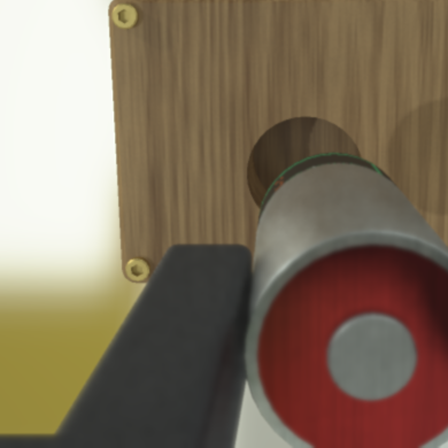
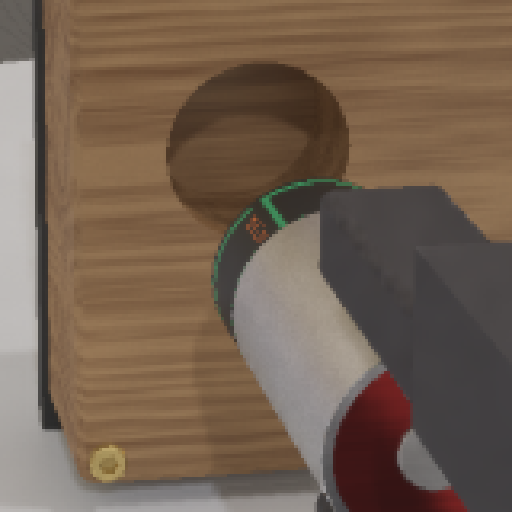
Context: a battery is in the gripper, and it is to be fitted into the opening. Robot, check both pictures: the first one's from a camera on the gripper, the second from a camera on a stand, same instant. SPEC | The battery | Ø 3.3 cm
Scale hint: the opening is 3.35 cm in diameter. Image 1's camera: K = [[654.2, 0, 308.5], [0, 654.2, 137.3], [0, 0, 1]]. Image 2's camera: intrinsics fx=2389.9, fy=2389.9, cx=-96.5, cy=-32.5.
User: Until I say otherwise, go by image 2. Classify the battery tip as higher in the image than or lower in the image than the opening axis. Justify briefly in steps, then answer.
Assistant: Leading end at (309, 270), opening at (258, 151)
Gap along the axis ≈ 42.2 mm
Pushed straight in, it lands at (250, 184)
Its miss has a component of 33.1 px toward the bottom of the picture
Scale that way ≈ 5.27 px/mm
Offset = 33.1 / 5.27 = 6.3 mm
Final answer: Lower
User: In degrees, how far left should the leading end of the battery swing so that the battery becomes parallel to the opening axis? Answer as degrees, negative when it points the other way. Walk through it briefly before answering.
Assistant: Leading end at (309, 270)
30 mm back along its center line: (366, 351)
If it were straight, that would be at (359, 343)
The difference has a component of 7.7 px right
At about 6.48 px/mm, that's 7.7 / 6.48 = 1.2 mm
Its rear end leans asin(1.2 / 30) = 2° that way, so its leading end points left
Final answer: -2
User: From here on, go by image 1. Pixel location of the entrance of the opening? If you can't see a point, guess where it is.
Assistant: (305, 174)
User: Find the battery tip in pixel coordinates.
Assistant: (332, 225)
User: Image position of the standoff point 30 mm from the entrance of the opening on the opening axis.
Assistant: (304, 204)
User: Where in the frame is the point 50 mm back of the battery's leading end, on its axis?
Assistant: (360, 319)
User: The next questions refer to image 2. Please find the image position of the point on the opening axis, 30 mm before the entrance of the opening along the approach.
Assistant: (299, 208)
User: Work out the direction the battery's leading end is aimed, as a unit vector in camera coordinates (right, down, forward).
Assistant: [-0.13, -0.29, 0.95]
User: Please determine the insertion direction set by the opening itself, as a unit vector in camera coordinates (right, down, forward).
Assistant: [-0.09, -0.25, 0.97]
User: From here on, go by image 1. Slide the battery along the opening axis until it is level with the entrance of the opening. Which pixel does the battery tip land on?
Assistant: (327, 179)
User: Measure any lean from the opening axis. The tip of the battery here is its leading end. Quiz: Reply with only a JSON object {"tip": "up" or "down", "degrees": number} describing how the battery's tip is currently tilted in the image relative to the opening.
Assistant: {"tip": "down", "degrees": 2}
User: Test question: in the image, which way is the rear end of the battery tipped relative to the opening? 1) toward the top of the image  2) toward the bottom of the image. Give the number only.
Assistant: 1
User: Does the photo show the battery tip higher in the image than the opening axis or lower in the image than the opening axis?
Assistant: Lower
